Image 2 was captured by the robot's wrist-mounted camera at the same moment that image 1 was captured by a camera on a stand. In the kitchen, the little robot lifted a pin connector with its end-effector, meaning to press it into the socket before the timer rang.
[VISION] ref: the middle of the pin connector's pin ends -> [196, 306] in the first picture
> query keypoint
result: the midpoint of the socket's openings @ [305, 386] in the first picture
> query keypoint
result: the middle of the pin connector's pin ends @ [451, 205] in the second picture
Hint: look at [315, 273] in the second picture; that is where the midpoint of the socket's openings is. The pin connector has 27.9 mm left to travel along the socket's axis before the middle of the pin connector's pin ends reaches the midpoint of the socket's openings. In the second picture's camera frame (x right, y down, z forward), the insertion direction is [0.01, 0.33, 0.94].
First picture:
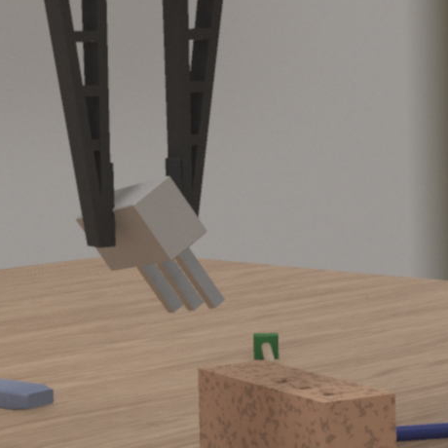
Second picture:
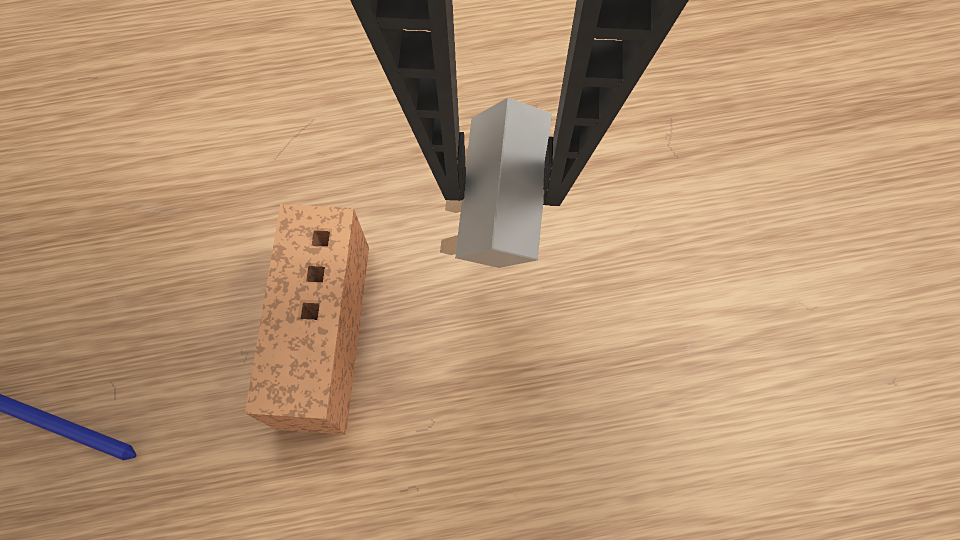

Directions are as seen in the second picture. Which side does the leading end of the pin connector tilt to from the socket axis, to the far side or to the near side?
Far side
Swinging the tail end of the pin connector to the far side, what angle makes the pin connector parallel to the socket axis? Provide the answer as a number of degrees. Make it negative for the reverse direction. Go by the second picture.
+23
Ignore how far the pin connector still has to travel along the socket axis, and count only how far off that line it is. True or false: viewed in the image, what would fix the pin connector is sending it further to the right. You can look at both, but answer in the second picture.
False
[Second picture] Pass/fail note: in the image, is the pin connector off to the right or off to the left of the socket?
Off to the right
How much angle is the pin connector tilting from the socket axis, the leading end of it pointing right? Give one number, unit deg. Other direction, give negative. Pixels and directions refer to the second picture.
-24
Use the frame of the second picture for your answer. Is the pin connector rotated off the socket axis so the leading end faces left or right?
Left
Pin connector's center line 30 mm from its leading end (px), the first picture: [132, 215]
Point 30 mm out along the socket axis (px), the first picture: [302, 281]
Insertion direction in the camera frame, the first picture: [0.03, 1.00, 0.05]
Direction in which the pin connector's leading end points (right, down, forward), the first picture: [0.57, 0.81, 0.13]
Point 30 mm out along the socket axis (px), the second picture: [291, 236]
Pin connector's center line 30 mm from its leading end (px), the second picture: [510, 183]
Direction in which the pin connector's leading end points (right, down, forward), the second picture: [-0.50, 0.10, 0.86]
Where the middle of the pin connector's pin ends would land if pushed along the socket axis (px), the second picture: [454, 243]
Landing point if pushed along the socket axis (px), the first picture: [198, 410]
